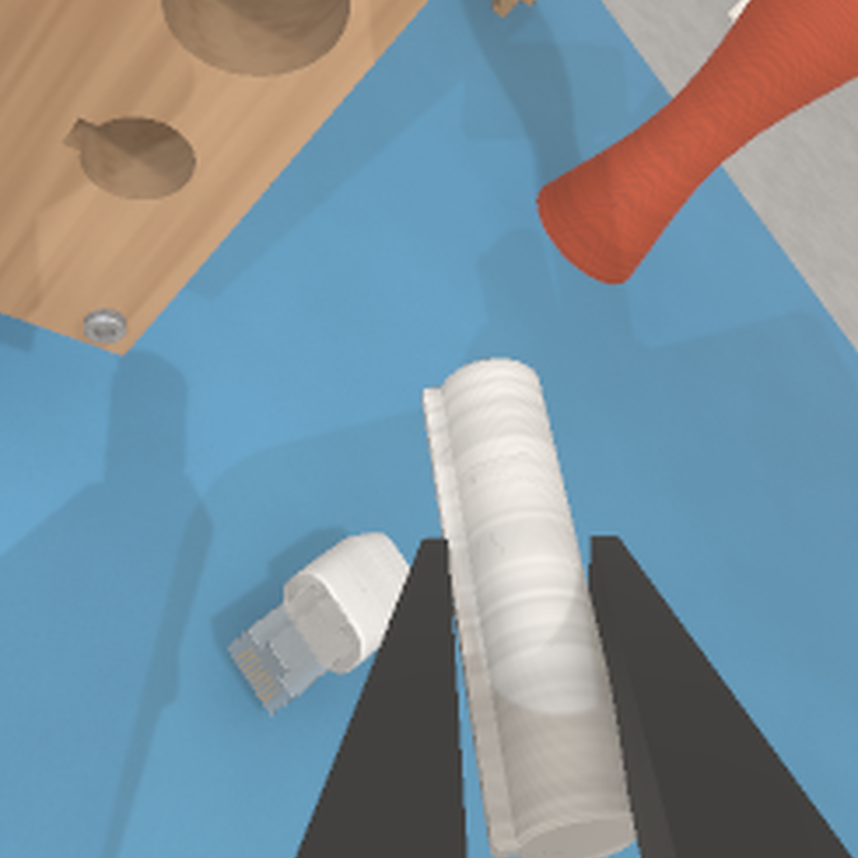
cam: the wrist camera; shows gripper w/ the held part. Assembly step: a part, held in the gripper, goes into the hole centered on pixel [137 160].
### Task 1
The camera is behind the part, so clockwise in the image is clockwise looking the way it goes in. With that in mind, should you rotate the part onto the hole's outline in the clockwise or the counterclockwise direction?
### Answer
Rotate it in the clockwise direction.
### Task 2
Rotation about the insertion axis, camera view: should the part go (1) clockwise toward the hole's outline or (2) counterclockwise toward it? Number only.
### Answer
1
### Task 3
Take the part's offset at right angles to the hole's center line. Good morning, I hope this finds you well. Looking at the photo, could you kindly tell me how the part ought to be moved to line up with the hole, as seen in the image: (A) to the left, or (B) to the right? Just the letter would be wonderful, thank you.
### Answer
A
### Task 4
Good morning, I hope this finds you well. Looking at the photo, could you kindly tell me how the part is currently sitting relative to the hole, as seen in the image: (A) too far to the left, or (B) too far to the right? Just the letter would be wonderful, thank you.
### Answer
B
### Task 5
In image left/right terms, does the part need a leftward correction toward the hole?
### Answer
Yes
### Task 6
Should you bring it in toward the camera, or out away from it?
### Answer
In toward the camera
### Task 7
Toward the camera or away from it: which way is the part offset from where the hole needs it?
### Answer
Away
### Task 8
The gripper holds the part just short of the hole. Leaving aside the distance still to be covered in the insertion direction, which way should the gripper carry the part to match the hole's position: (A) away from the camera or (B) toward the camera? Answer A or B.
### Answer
B
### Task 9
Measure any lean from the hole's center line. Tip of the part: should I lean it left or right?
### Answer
Right.
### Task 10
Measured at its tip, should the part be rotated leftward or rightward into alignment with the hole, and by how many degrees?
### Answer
Rightward, 4°
